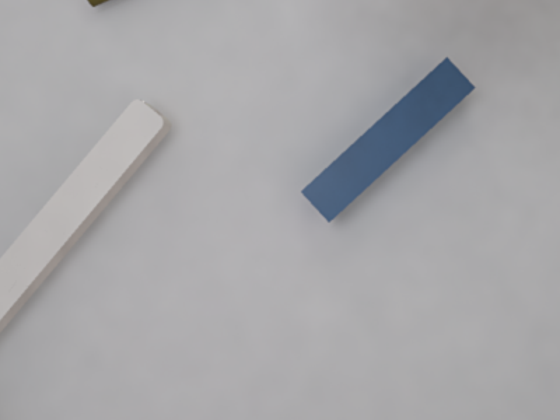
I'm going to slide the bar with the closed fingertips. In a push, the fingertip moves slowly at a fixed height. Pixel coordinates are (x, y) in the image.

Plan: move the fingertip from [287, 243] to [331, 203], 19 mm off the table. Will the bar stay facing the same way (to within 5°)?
Yes
